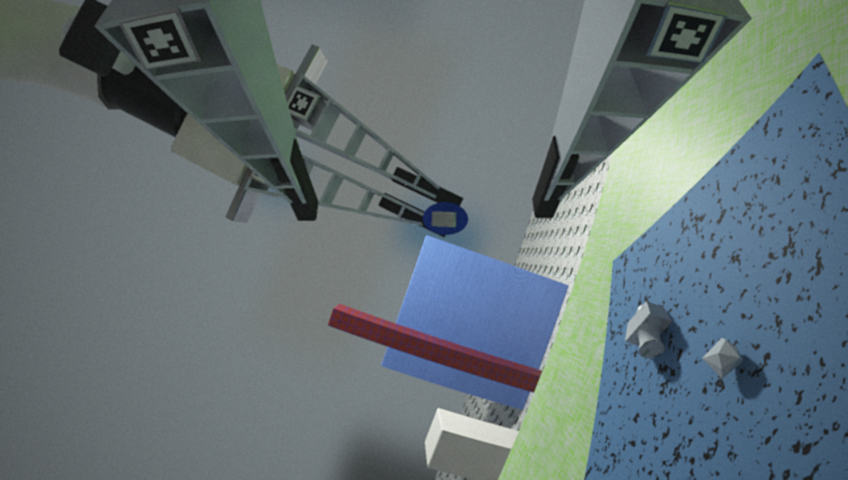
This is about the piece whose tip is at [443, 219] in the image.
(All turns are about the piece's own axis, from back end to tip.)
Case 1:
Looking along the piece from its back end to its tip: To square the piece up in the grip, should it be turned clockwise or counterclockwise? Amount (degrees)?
counterclockwise, 22.9°

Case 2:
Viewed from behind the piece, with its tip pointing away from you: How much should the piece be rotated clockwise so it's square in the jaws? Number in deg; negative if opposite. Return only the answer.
-22.9

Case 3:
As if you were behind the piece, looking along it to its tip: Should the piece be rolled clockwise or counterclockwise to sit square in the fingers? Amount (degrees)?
counterclockwise, 22.9°

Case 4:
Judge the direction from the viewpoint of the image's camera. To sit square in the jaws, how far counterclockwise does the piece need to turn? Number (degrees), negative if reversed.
-22.9
